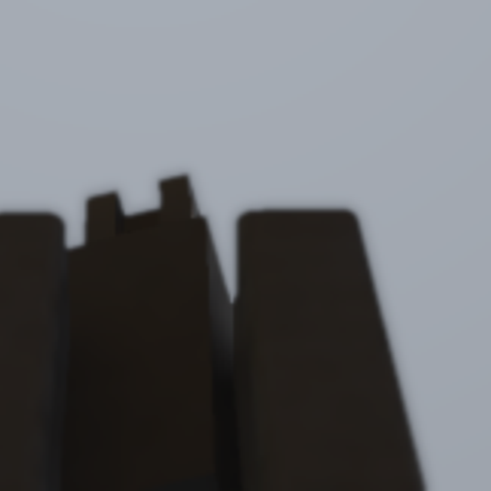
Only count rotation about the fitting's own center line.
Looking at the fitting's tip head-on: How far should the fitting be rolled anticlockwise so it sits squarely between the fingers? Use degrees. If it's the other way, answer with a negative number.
+14
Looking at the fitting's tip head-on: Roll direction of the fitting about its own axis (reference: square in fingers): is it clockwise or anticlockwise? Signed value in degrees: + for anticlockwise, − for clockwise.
-14
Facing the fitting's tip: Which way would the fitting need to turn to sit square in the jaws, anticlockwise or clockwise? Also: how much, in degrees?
anticlockwise, 14°
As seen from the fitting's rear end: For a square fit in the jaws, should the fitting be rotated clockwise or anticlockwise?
clockwise
